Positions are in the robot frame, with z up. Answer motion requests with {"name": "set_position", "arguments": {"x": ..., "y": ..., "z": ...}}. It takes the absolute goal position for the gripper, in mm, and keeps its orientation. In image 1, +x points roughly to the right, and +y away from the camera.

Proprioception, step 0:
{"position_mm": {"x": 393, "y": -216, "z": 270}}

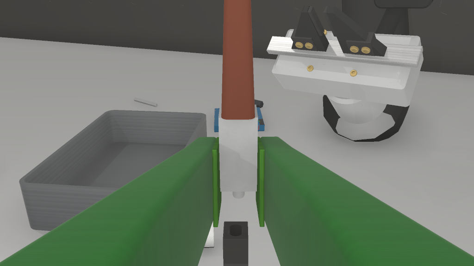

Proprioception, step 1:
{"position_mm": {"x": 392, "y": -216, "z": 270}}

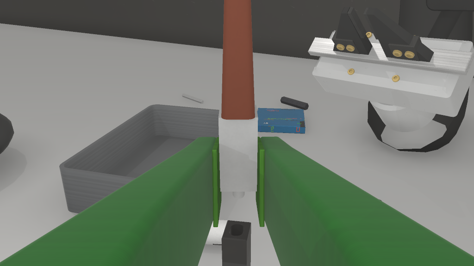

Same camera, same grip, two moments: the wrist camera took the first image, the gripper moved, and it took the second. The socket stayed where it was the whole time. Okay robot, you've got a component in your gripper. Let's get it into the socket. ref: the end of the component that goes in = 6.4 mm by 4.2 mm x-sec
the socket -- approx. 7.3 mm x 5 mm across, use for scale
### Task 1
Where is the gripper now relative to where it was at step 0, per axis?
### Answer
{"x": -1, "y": 0, "z": 0}
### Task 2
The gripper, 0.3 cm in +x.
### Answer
{"name": "set_position", "arguments": {"x": 395, "y": -216, "z": 270}}
